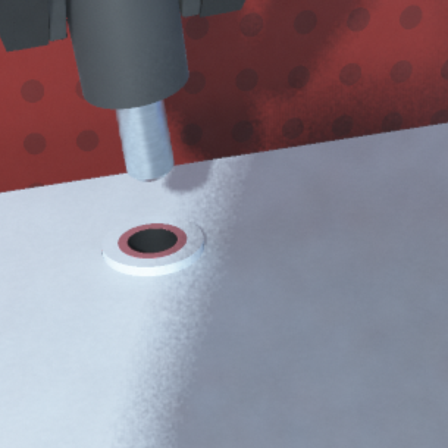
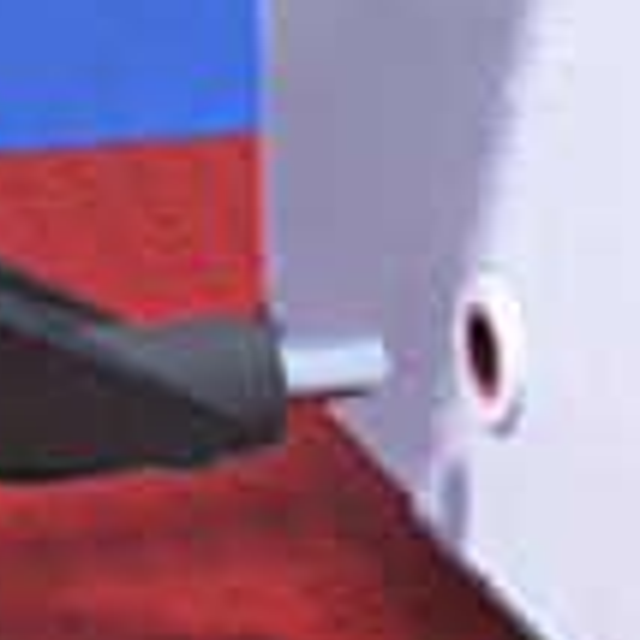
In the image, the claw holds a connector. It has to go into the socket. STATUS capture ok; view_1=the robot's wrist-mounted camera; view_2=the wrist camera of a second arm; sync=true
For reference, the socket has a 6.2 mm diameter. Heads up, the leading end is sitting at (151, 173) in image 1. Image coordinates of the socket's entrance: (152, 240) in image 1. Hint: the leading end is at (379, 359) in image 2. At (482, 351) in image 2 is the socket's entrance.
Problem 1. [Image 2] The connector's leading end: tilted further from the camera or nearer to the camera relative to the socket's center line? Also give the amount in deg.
6° further
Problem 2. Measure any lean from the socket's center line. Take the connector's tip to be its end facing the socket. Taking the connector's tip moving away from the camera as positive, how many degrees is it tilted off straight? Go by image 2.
6°
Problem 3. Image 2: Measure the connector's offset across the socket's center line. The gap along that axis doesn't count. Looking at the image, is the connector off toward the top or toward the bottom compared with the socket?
It's off toward the top of the image.
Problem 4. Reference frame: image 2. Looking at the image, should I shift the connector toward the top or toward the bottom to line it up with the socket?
Shift it toward the bottom of the image.
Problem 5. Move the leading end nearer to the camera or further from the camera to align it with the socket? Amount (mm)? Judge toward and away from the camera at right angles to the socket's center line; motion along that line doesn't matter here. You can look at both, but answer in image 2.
0.2 mm nearer
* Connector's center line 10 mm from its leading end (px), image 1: (137, 91)
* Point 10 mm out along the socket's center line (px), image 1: (146, 164)
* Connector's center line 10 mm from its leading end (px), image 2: (267, 376)
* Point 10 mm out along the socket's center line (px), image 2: (369, 368)
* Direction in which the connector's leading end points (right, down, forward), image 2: [0.88, -0.15, 0.46]
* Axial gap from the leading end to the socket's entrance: 9.0 mm
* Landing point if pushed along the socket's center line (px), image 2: (480, 344)
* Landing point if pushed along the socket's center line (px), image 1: (156, 242)
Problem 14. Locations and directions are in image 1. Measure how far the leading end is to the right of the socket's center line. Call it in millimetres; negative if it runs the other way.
0.5
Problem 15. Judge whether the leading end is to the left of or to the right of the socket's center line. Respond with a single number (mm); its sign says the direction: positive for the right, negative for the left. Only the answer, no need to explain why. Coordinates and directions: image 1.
0.5
